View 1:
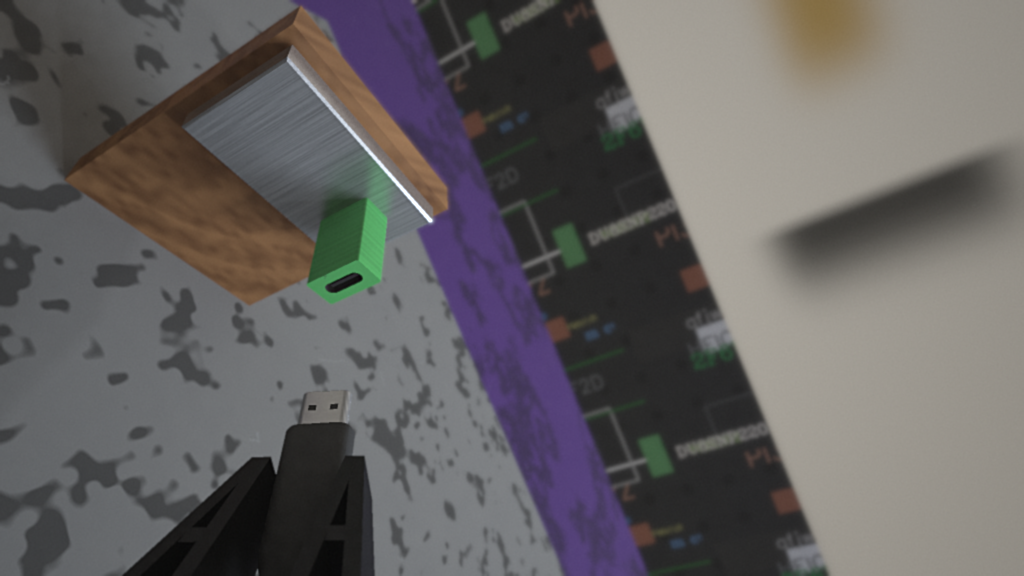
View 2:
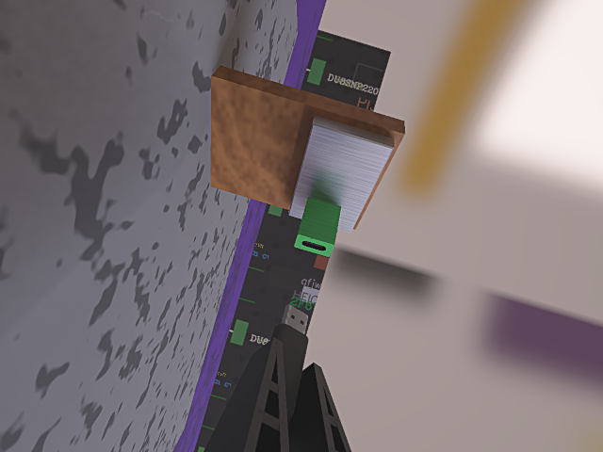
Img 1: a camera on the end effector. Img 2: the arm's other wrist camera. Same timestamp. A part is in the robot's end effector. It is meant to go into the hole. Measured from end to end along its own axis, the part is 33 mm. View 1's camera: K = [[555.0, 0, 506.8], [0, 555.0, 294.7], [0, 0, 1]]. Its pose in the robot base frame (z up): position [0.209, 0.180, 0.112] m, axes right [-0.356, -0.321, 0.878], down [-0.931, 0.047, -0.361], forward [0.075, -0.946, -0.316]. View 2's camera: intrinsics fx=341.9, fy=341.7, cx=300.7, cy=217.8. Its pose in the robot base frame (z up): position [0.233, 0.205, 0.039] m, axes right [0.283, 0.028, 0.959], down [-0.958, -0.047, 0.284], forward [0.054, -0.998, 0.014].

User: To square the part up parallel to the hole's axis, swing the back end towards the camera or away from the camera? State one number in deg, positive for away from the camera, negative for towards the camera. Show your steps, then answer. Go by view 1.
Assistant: Tip at (328, 394)
20 mm back along its center line: (307, 508)
If it were straight, that would be at (309, 508)
The difference has a component of 0.2 px towards the camera
At about 2.48 px/mm, that's 0.2 / 2.48 = 0.1 mm
Its back end leans asin(0.1 / 20) = 0° that way
Final answer: 0
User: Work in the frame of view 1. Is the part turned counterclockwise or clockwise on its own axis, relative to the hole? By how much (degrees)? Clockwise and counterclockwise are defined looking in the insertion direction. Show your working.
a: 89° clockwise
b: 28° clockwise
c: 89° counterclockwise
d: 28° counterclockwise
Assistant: Across its tip, its midline runs from (304, 395) to (351, 392)
Matched to the hole, that would run from (310, 400) to (346, 387)
So it's rolled about 28° clockwise
Final answer: b
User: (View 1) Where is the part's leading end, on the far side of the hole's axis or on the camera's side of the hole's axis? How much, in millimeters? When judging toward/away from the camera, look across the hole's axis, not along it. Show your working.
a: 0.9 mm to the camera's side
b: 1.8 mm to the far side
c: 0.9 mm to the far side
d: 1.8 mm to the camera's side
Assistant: View 1: tip at (328, 394), hole at (343, 283)
View 2: tip at (297, 311), hole at (313, 245)
Let g be the gap along the axis, d the offset away from view 1's camera, and s the offset to the right in view 1
s ≈ 0.3 mm
In view 1 it looks 19.6 mm out along the axis: 0.75 g + 0.66 d = 19.6
In view 2 it looks -0.5 mm across the axis (right is positive): -0.79 d + 0.62 s = -0.5
Solving: g = 25.4 mm, d = 0.9 mm
Final answer: c
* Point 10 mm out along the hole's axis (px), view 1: (337, 321)
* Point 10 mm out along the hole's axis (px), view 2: (308, 268)
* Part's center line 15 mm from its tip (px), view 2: (285, 359)
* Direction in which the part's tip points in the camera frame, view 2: [0.21, -0.70, 0.68]
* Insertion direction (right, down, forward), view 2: [0.20, -0.71, 0.67]
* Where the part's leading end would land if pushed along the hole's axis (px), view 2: (312, 247)
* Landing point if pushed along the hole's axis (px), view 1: (345, 286)
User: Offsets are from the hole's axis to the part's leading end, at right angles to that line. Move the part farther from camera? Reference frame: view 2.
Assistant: No
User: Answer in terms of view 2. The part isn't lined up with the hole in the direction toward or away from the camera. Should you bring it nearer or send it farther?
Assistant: Nearer
